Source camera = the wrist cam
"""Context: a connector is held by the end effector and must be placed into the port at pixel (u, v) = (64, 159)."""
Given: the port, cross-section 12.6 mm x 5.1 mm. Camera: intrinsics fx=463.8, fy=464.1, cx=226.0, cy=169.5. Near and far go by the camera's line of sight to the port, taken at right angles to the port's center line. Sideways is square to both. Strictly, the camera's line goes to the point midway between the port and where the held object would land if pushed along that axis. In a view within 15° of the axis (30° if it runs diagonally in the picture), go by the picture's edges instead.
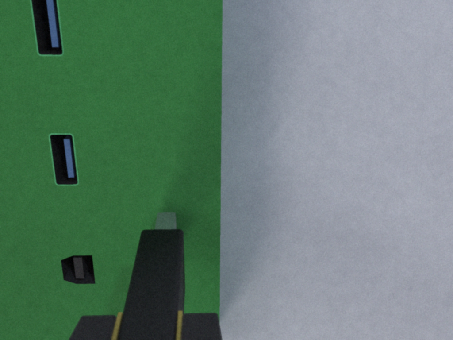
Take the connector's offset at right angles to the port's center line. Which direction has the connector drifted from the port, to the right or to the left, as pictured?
It has drifted to the right.
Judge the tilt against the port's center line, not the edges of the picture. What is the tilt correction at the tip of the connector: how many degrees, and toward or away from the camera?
1.8° away from the camera
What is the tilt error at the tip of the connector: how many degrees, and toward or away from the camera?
1.8° toward the camera
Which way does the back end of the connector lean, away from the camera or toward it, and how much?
Away from the camera, 1.8 degrees.
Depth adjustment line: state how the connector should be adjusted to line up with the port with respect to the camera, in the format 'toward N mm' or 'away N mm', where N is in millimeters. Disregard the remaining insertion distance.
toward 8.3 mm
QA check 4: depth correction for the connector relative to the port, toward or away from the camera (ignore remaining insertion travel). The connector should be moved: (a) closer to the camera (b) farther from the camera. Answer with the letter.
a
